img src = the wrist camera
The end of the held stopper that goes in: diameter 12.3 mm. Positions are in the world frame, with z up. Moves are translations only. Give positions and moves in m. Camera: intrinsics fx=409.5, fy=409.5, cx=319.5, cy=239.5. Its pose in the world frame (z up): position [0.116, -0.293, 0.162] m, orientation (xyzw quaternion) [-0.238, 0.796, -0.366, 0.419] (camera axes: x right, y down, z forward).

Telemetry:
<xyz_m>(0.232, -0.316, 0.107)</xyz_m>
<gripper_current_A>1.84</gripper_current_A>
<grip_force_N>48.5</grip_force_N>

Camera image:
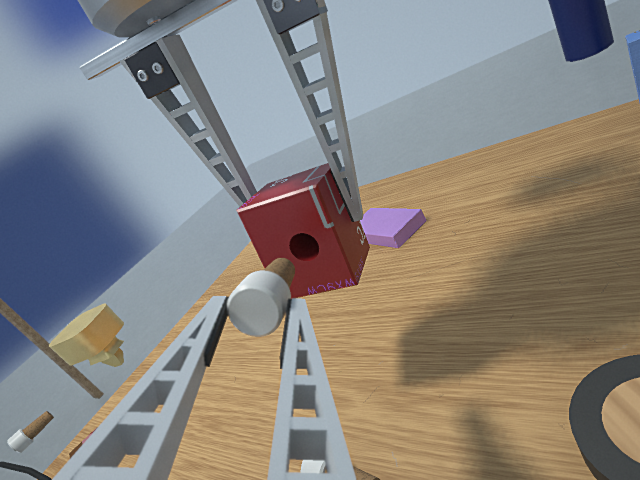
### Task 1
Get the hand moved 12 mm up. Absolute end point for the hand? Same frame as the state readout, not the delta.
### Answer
(0.232, -0.316, 0.119)

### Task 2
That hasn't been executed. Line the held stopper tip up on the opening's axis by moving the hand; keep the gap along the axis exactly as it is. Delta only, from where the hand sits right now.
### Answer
(-0.002, -0.001, -0.001)

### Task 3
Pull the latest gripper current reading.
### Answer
1.84 A
